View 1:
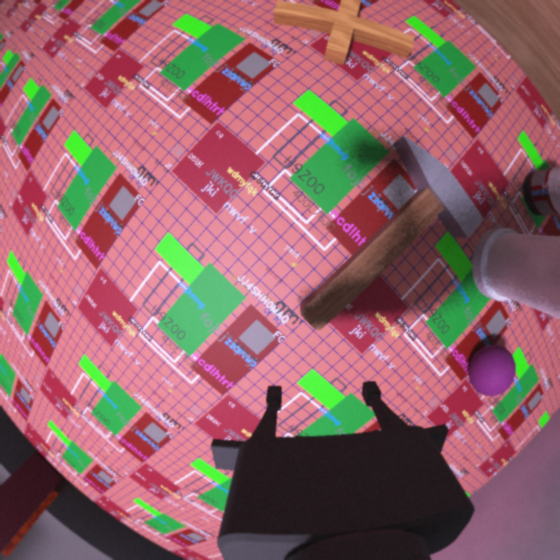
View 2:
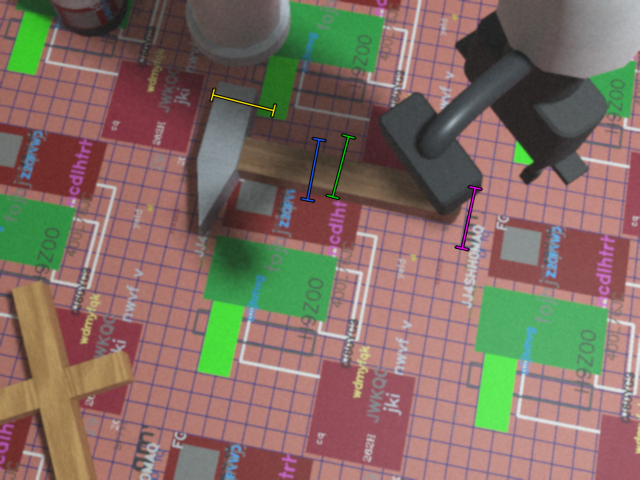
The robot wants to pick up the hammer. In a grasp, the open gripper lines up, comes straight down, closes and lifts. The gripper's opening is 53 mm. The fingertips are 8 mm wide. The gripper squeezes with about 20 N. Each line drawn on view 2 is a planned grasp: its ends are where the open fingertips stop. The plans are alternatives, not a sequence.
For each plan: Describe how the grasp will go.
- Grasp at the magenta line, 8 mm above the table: The fingers miss it, and close on air.
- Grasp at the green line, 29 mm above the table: The fingers miss it, and close on air.
